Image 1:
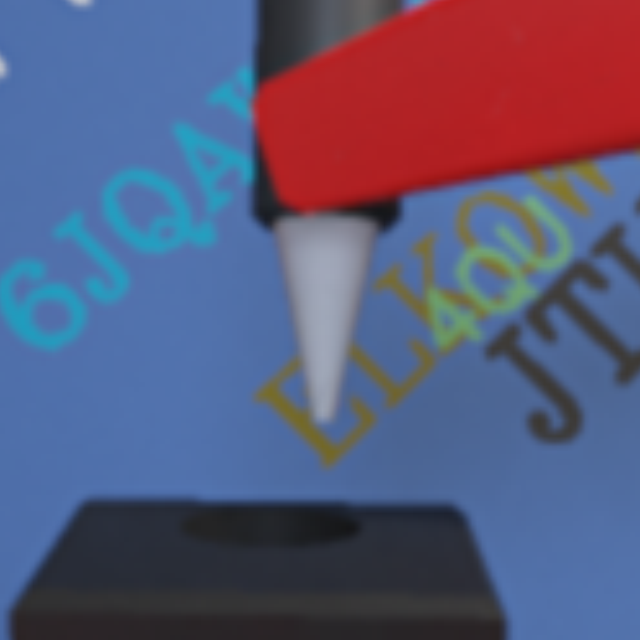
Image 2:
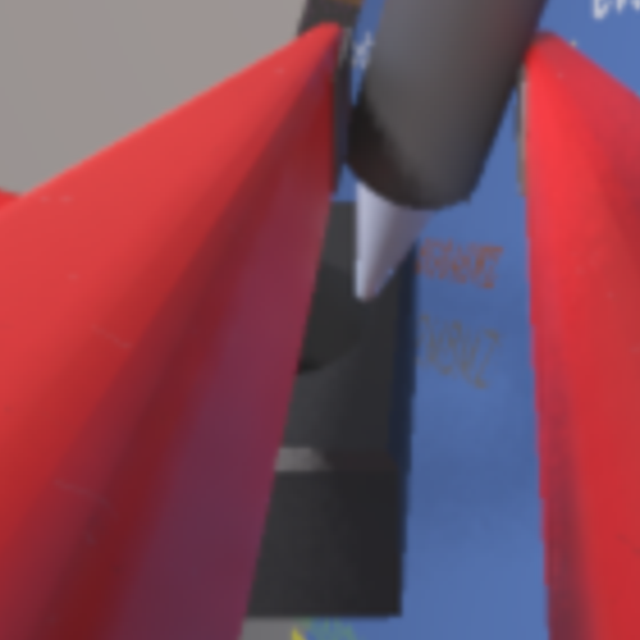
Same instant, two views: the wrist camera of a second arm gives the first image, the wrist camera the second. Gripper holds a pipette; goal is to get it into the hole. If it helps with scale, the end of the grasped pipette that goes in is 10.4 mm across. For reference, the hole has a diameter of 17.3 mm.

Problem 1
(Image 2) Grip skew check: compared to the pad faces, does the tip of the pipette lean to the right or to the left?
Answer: Left
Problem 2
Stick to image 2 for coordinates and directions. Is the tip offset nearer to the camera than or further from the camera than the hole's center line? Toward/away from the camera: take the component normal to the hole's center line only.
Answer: Nearer
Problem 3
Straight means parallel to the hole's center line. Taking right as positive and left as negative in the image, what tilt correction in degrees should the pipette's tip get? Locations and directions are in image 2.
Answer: 15°
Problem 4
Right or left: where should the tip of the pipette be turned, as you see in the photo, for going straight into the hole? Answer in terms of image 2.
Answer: right
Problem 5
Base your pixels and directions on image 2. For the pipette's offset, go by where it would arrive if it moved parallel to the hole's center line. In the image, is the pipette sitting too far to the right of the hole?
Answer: Yes
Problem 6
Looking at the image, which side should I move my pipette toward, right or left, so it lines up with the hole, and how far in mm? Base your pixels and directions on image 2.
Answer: Left, 8.1 mm
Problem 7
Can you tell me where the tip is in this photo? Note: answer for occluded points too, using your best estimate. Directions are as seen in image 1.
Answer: (322, 420)
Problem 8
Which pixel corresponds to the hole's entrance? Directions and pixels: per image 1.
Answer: (270, 526)
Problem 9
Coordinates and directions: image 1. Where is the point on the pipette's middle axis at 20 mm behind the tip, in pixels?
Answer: (326, 217)
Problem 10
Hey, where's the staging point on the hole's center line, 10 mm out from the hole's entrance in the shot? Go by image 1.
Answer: (271, 420)
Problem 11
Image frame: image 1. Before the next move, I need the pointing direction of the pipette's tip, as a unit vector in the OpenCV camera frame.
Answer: [-0.02, 1.00, -0.03]
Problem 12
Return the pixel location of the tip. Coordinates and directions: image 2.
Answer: (366, 292)
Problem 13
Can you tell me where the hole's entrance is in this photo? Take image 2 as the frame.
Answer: (293, 314)
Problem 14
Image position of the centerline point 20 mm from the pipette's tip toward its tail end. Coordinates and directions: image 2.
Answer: (412, 158)
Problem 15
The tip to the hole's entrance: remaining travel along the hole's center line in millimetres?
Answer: 8.7 mm
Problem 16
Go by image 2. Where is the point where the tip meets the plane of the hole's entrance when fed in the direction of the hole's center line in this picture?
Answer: (367, 348)
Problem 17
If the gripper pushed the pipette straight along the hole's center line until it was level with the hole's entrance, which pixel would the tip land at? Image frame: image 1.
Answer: (321, 507)
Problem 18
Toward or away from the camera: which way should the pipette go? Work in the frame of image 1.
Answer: Toward the camera
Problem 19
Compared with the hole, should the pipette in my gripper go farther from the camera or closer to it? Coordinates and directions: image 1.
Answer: It should go closer to the camera.
